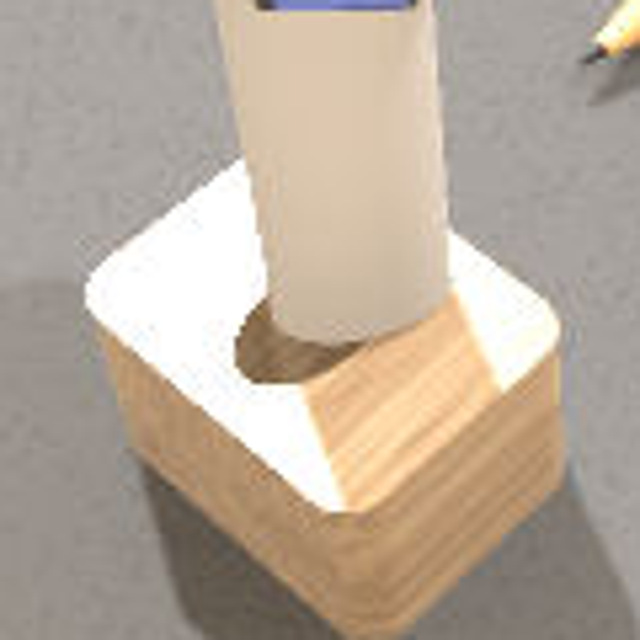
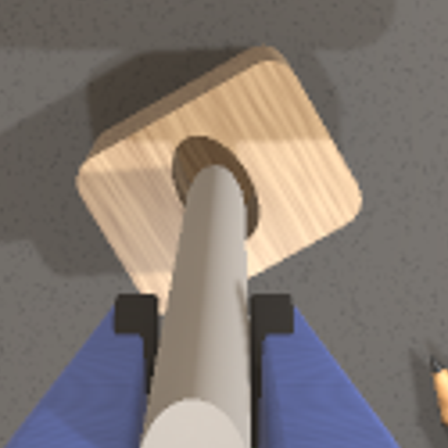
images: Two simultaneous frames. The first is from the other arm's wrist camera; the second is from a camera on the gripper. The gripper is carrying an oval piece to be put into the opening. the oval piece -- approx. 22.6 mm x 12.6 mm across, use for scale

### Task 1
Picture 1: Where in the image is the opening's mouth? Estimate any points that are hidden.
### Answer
(319, 314)
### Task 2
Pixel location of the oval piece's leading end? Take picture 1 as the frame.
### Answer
(363, 296)
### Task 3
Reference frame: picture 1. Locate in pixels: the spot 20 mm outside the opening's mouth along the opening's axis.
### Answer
(302, 216)
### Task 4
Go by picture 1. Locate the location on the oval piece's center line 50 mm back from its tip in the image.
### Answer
(329, 31)
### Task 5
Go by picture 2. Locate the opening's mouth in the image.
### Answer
(215, 190)
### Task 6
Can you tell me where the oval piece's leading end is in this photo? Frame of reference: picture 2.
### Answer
(214, 218)
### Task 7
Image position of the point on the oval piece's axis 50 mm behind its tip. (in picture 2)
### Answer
(208, 302)
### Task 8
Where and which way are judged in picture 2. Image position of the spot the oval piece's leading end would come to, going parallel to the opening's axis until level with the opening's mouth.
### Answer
(214, 216)
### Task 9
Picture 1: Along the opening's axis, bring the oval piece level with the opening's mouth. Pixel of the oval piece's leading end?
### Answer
(364, 304)
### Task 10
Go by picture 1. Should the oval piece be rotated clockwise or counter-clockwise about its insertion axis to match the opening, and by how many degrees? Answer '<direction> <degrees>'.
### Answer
counter-clockwise 30
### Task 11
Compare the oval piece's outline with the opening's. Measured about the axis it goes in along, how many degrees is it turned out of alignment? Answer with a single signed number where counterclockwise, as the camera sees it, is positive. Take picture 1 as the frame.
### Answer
-30 degrees
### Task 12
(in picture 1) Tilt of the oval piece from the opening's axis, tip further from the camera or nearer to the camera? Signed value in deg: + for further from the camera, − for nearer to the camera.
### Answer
+1
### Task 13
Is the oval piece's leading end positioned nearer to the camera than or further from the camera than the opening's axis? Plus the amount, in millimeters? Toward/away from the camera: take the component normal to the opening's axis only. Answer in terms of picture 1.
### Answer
Further, 0.4 mm
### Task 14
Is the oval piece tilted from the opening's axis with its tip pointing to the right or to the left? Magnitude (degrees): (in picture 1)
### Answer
Left, 1 degree
